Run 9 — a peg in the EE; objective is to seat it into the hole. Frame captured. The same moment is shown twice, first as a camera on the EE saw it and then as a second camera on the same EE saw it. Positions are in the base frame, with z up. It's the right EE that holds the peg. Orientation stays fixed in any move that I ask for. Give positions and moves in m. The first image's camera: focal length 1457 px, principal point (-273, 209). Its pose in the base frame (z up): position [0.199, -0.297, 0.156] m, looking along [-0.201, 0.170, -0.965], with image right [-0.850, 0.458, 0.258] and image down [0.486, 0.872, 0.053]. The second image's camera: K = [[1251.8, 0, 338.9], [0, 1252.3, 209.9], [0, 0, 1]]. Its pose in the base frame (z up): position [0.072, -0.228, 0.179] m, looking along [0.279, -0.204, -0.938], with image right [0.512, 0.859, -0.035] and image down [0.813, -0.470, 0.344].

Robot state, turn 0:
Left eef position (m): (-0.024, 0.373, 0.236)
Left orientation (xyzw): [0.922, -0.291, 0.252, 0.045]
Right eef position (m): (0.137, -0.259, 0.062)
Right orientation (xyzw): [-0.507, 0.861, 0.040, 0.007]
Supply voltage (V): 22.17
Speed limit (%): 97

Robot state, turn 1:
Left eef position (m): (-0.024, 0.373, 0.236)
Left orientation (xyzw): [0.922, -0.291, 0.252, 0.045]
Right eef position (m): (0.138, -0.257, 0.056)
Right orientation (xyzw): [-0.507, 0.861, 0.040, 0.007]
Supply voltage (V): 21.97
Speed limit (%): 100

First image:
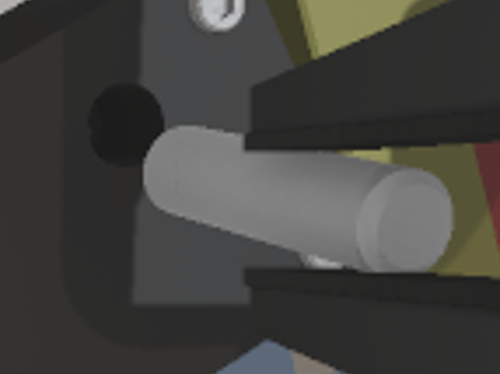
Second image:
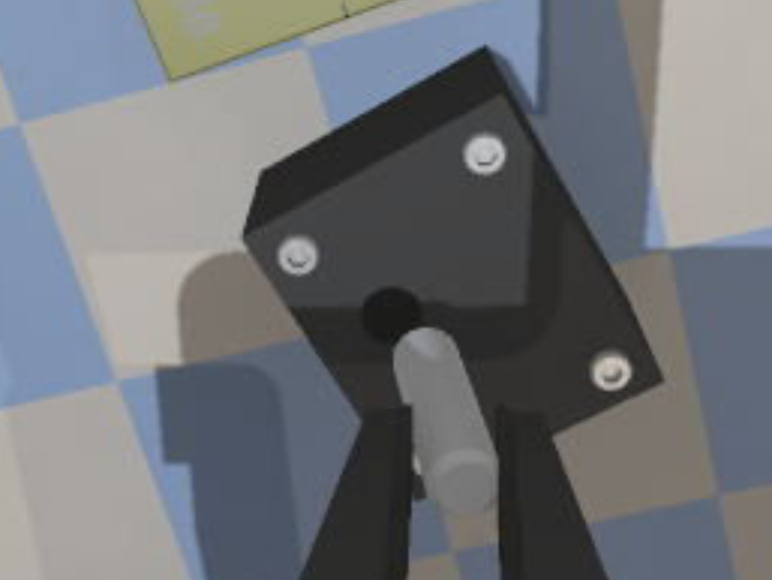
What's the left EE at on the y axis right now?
0.373 m
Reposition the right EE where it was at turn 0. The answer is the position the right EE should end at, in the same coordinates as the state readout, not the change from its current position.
(0.137, -0.259, 0.062)
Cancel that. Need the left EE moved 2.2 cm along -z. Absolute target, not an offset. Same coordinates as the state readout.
(-0.024, 0.373, 0.214)
